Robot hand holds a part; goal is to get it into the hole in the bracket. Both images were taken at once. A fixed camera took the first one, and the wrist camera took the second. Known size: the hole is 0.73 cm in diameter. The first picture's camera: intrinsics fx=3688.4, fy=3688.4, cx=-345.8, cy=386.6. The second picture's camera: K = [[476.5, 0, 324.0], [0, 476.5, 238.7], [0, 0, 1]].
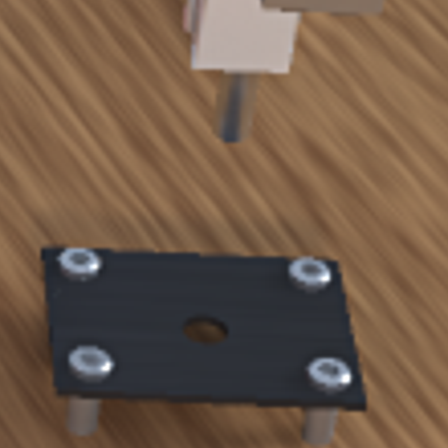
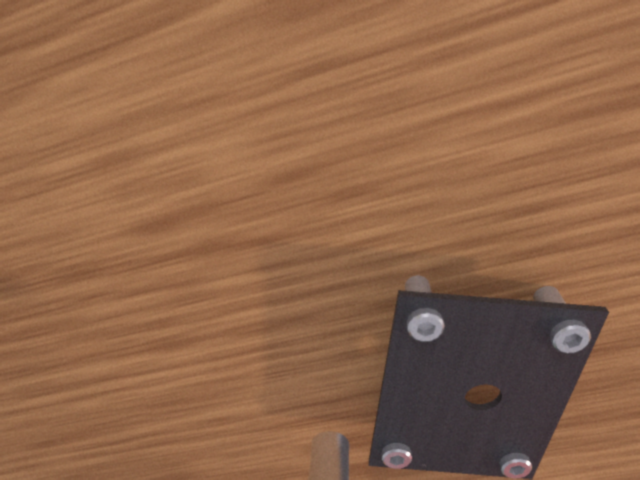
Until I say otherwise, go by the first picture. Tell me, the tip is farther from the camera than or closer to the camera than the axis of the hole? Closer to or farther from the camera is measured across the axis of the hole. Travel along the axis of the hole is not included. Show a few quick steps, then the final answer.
The first picture: tip at [230, 133], hole at [205, 329]
The second picture: tip at [330, 442], hole at [483, 397]
Let g be the gap along the axis, d the offset away from the first picture's camera, and s the offset to the right in the first picture
s ≈ -1.2 mm
In the first picture it looks 31.9 mm out along the axis: 0.8 g + 0.6 d = 31.9
In the second picture it looks 1.8 mm out along the axis: 0.76 g - 0.38 d - 0.53 s = 1.8
Solving: g = 16.9 mm, d = 30.7 mm
Answer: farther

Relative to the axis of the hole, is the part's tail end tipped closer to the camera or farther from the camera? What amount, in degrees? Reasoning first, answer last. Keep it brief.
If it were straight, the part would be seen about 56° from end-on
It's seen about 56° from end-on
Its tail end leans 56 - 56 = 0°
Answer: 0 deg

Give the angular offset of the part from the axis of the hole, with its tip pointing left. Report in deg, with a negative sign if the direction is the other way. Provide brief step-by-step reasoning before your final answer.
Tip at [230, 133]
10 mm back along its center line: [238, 81]
If it were straight, that would be at [238, 81]
The difference has a component of 0.0 px right
At about 6.33 px/mm, that's 0.0 / 6.33 = 0.0 mm
Its tail end leans asin(0.0 / 10) = 0° that way
Answer: 0
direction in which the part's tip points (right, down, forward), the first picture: [-0.04, 0.78, 0.62]
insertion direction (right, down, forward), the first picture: [-0.04, 0.78, 0.62]
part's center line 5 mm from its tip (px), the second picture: [329, 470]
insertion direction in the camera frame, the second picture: [0.05, -0.50, 0.87]
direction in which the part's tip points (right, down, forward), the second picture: [0.05, -0.50, 0.87]
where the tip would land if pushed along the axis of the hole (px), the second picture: [333, 368]
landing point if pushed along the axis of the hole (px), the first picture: [216, 217]

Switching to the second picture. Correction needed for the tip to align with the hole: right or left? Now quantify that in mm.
right, 28.4 mm

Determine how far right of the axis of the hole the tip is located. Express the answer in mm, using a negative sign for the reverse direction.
-28.4
